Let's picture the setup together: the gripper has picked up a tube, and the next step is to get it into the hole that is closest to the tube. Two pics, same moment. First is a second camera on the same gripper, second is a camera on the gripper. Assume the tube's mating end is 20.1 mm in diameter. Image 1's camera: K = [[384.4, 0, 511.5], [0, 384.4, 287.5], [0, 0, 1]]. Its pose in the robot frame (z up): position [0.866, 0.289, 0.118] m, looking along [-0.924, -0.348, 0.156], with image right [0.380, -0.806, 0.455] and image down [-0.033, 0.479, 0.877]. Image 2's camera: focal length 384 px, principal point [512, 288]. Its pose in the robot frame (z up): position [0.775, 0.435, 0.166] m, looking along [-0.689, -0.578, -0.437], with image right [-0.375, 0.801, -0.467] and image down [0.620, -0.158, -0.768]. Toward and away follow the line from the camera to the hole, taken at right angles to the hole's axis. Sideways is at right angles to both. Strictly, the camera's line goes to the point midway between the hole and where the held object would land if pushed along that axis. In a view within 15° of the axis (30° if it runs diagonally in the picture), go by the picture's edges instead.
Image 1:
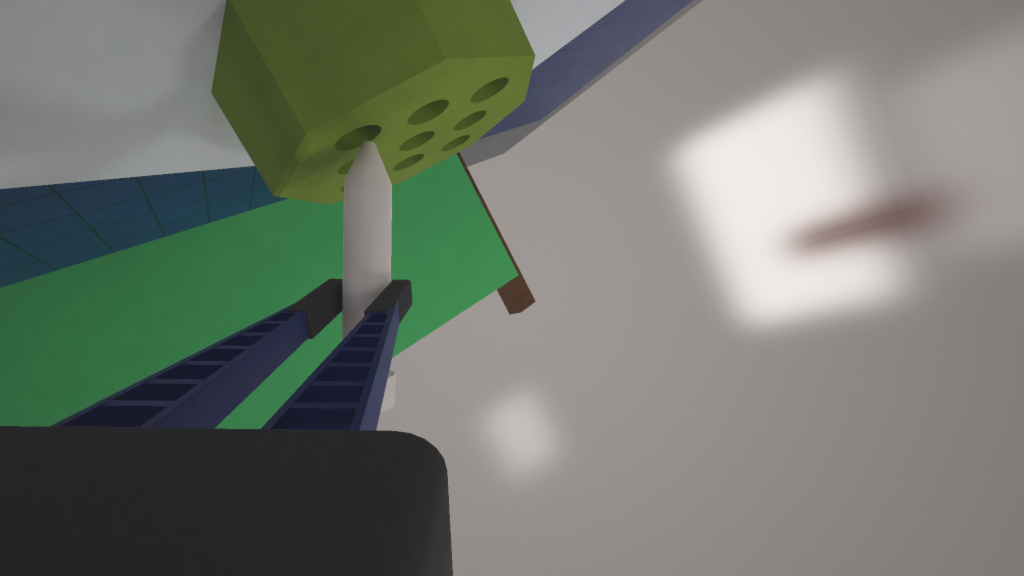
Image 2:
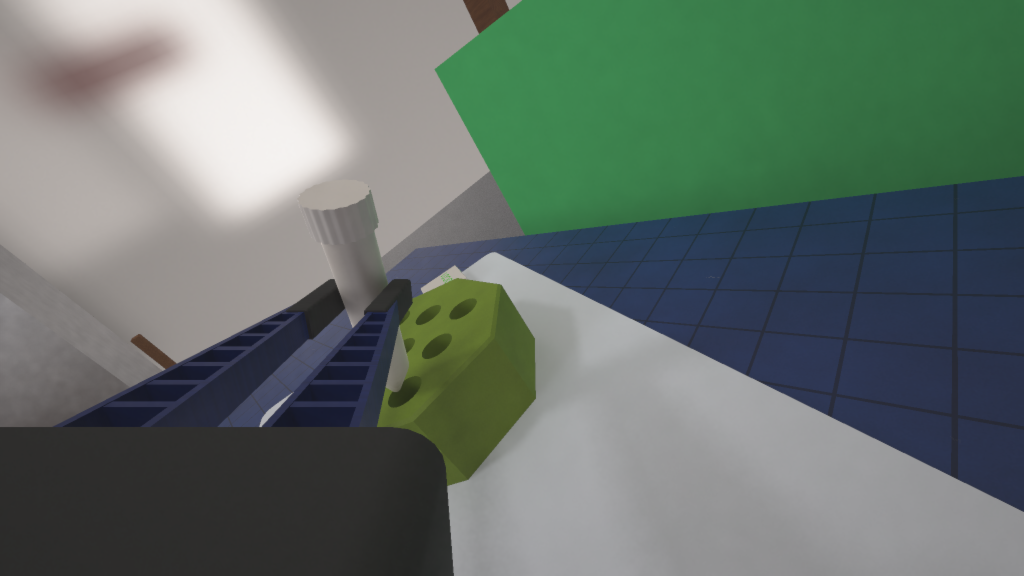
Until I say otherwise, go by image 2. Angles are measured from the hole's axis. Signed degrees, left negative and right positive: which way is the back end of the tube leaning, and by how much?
+15°
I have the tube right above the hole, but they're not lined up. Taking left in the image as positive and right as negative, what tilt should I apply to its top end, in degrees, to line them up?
15°
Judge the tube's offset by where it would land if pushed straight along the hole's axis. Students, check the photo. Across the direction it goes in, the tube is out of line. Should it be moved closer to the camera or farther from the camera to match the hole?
Closer
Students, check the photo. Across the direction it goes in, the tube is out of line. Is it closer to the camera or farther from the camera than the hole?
Farther
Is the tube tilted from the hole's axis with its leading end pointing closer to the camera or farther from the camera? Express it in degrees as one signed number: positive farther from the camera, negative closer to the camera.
26
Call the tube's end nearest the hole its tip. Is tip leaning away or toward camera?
away
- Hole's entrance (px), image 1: [358, 138]
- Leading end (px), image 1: [369, 143]
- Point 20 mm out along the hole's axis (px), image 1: [381, 179]
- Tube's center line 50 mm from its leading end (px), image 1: [367, 255]
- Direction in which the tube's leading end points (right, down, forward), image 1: [0.01, -1.00, 0.00]
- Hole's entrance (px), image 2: [404, 391]
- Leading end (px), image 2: [396, 388]
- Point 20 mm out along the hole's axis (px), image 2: [382, 367]
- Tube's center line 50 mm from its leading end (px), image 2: [376, 324]
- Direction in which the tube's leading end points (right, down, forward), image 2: [0.00, 0.77, 0.64]
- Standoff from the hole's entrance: 3.9 mm
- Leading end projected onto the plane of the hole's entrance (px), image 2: [400, 392]
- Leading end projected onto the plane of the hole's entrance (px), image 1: [364, 135]
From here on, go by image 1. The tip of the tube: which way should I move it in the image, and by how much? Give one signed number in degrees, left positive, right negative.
29°
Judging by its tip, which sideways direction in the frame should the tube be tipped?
Left
